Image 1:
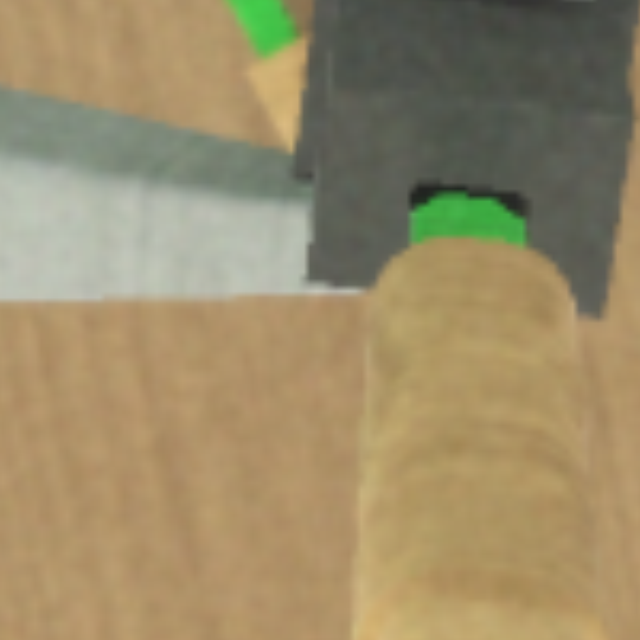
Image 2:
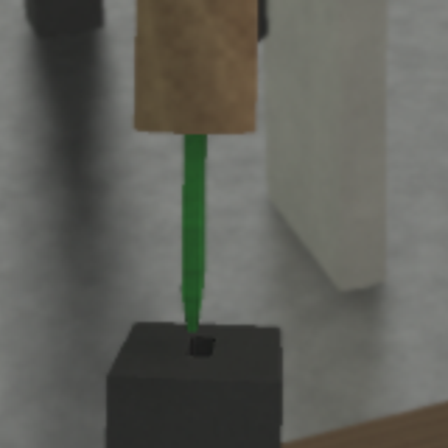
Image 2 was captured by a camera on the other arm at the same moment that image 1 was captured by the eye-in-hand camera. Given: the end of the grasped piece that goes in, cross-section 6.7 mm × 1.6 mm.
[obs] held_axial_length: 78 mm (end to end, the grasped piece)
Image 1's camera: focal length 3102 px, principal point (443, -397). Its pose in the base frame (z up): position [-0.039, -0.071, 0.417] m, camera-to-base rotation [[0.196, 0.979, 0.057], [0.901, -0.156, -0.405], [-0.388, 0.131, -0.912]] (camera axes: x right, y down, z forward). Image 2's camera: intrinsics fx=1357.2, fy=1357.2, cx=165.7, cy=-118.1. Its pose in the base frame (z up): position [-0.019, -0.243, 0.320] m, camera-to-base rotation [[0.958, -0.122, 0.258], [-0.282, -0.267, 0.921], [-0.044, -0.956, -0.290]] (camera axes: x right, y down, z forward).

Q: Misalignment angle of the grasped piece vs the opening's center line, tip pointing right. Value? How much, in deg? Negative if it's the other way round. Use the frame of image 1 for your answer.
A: 0.0
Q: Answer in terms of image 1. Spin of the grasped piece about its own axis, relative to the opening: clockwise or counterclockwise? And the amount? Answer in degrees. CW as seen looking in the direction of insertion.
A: 0.0°
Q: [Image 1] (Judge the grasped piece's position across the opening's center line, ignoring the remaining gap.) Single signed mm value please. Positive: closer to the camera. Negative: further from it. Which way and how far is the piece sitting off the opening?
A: 1
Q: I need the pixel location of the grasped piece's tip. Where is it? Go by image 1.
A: (468, 203)
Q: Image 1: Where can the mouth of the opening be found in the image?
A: (469, 203)
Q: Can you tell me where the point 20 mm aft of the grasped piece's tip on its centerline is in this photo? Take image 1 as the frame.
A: (472, 358)
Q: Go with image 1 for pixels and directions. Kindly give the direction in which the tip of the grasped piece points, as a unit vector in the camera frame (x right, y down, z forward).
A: [0.00, -0.22, 0.97]
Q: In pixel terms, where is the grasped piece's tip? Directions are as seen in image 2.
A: (192, 327)
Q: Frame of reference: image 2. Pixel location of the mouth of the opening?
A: (201, 346)
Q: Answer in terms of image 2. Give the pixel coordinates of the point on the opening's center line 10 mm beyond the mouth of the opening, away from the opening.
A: (202, 221)
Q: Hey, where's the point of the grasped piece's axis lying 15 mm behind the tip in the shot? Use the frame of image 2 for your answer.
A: (195, 141)
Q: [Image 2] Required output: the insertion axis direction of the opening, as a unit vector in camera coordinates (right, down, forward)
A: [-0.02, 0.99, -0.11]
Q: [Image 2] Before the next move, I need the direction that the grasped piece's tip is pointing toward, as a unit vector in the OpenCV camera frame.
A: [-0.02, 0.99, -0.11]
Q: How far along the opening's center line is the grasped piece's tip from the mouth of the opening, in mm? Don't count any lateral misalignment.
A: 2 mm
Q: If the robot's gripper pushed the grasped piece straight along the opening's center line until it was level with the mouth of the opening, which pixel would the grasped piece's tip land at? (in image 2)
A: (192, 346)
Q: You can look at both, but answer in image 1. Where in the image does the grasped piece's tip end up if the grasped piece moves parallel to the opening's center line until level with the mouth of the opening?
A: (467, 192)
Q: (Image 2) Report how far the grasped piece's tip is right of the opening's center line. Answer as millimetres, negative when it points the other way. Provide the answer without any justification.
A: -1
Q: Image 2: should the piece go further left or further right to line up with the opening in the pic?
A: further right
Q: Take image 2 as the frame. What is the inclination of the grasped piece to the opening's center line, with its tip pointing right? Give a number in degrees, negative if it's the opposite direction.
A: 0.0
